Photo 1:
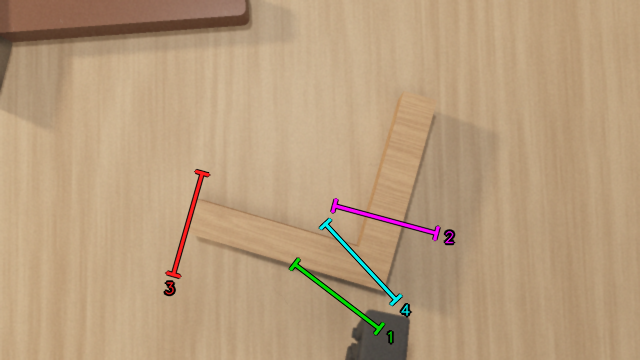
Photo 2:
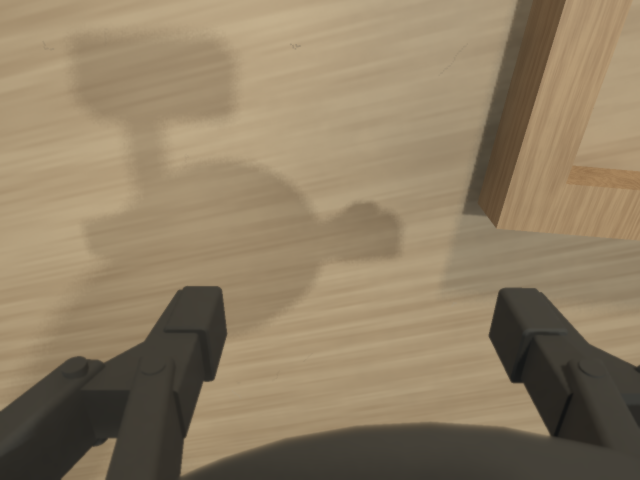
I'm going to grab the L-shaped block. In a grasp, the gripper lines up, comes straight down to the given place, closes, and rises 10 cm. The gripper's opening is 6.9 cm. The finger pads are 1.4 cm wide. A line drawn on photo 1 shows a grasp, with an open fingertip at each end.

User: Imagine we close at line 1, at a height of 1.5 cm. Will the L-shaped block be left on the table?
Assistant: Yes
